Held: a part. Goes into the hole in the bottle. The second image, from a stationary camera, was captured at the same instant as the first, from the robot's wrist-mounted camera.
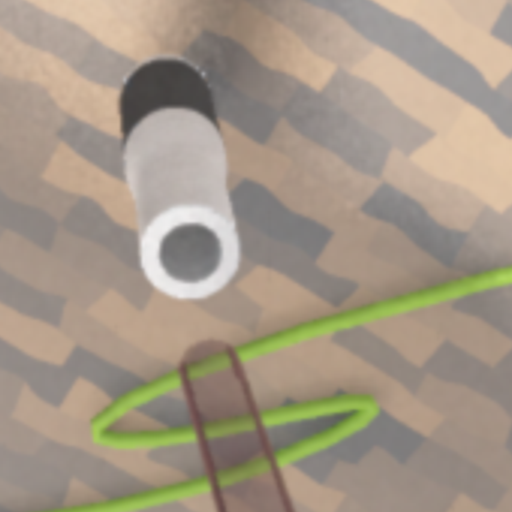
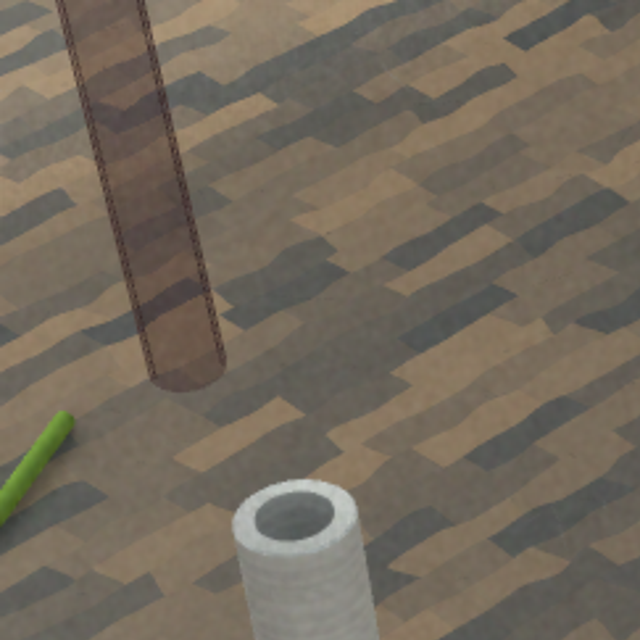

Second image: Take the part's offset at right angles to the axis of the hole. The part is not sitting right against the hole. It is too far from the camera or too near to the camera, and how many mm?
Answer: Too far from the camera, by 3.2 mm.
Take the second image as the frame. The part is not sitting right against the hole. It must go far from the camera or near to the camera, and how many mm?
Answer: Near to the camera, by 3.2 mm.
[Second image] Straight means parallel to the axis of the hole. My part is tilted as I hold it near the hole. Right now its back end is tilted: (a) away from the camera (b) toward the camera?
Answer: b
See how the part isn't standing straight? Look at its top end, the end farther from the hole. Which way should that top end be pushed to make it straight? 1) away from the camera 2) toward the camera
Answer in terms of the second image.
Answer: 1
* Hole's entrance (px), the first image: (190, 253)
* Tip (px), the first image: (209, 368)
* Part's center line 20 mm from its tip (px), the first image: (226, 421)
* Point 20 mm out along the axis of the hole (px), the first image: (197, 295)
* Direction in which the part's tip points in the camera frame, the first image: [-0.11, -0.48, 0.87]
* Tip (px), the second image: (187, 367)
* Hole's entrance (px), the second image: (294, 516)
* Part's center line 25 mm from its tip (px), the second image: (152, 219)
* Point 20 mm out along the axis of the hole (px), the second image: (273, 401)
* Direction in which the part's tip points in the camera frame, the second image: [0.05, 0.72, 0.69]
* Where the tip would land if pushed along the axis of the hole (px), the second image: (218, 516)
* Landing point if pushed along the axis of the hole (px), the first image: (199, 309)
